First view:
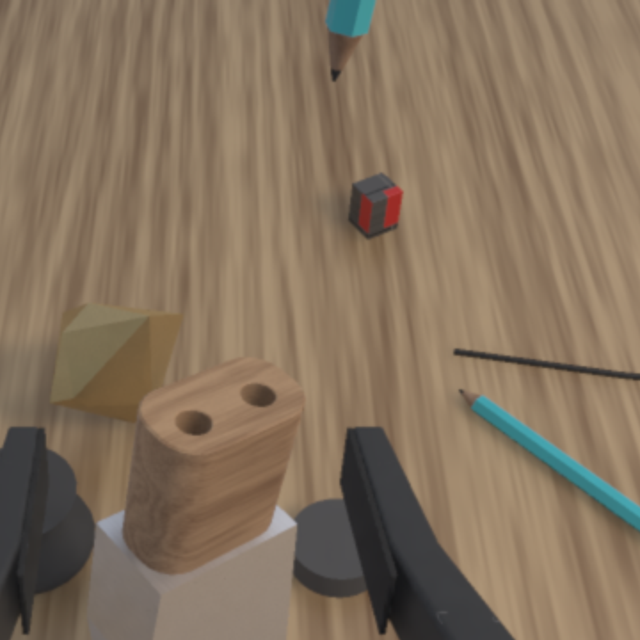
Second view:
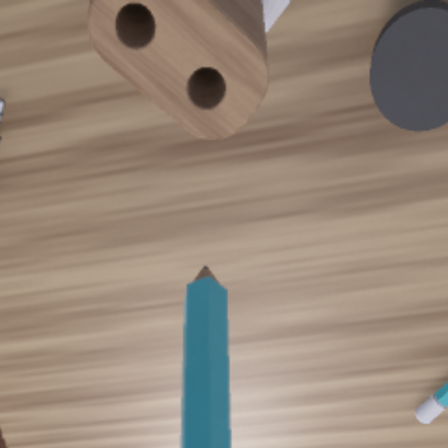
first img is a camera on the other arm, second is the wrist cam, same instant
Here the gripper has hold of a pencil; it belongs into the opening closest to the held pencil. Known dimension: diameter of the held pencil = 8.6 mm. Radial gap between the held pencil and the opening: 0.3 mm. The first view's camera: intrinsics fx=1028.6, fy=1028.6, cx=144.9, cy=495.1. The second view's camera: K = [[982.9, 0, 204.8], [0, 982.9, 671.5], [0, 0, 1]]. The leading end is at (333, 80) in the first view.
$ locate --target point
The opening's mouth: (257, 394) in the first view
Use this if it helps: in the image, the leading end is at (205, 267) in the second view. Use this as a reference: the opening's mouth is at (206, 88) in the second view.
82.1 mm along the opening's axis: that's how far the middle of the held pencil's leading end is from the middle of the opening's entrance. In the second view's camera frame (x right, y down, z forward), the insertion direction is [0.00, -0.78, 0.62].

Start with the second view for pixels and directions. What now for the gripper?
It's lined up and straight, so guide it straight in.
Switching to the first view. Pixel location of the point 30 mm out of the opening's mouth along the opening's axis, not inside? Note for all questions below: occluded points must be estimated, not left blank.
(281, 296)
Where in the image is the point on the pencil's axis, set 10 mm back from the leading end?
(345, 29)
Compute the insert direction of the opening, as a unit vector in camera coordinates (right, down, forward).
[-0.11, 0.69, 0.71]
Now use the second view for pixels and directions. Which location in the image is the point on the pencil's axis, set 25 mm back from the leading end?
(205, 343)
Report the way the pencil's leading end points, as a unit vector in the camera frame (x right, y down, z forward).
[0.00, -0.78, 0.62]
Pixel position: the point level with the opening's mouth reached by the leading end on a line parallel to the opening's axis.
(205, 88)
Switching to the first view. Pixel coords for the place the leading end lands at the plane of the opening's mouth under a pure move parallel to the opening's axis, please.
(258, 394)
